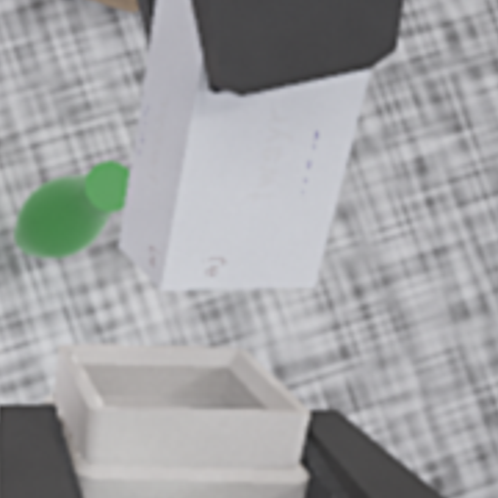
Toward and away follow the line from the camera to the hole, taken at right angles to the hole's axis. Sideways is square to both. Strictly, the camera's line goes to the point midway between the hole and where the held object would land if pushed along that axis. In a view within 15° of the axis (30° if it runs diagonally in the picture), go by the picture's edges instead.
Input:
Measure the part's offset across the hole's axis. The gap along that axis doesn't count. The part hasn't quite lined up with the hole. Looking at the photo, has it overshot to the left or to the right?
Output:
It has overshot to the right.

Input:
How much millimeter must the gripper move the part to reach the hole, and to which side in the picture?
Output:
2.8 mm to the left

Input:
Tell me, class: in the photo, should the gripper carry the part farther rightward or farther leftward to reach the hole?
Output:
It should carry it farther leftward.

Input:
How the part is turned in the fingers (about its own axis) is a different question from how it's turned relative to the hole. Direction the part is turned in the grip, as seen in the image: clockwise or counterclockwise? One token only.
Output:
counterclockwise

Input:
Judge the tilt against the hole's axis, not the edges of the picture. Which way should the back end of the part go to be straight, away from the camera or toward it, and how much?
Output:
Away from the camera, 5 degrees.

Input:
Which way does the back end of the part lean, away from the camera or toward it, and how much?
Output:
Toward the camera, 5 degrees.

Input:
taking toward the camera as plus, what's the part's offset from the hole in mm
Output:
-4.8 mm

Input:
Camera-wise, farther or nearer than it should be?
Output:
Farther

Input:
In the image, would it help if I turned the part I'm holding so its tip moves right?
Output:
Yes

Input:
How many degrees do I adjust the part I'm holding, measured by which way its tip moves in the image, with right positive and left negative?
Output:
2°

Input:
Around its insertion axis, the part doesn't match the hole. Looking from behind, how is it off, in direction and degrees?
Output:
Counter-clockwise by 6°

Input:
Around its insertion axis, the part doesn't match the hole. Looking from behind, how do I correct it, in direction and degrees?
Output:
Clockwise by 6°

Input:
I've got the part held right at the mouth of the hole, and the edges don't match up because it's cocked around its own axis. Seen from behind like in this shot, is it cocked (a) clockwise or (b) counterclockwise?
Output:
b
